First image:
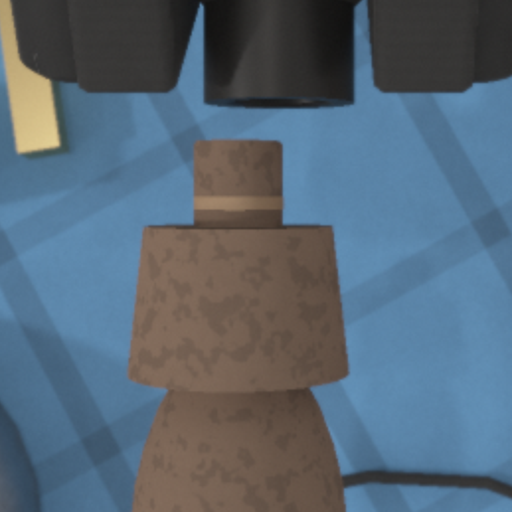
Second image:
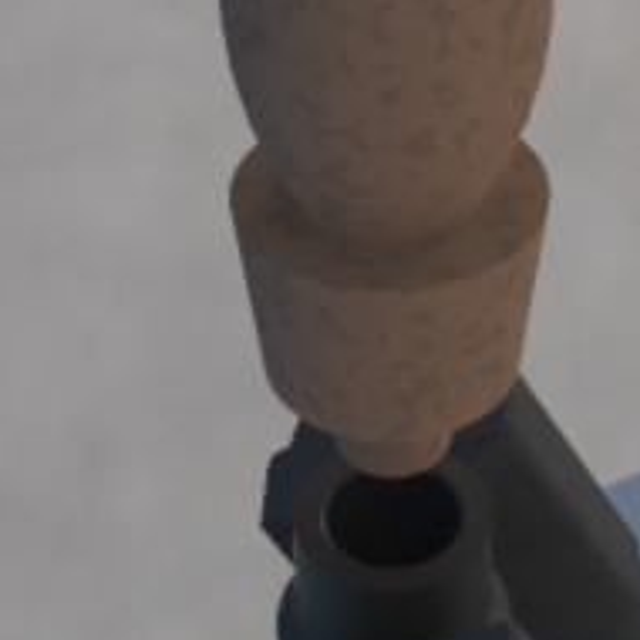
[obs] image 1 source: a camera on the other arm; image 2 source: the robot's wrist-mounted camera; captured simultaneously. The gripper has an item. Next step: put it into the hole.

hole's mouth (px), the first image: (279,103)
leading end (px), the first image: (238,141)
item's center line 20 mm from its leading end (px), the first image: (239,357)
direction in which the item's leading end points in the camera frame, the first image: [0.00, -1.00, -0.04]
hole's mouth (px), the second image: (392,512)
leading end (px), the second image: (393,436)
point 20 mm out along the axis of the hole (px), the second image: (389,286)
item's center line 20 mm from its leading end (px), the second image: (390,206)
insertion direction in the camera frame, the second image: [0.00, 0.85, 0.52]
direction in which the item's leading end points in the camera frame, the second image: [0.00, 0.85, 0.52]
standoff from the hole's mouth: 4 mm
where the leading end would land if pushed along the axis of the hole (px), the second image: (393,472)
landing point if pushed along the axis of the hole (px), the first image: (238,103)
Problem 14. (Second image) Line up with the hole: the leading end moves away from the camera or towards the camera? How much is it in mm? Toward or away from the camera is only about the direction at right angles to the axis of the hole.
4 mm towards
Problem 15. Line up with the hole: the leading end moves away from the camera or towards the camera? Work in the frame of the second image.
towards
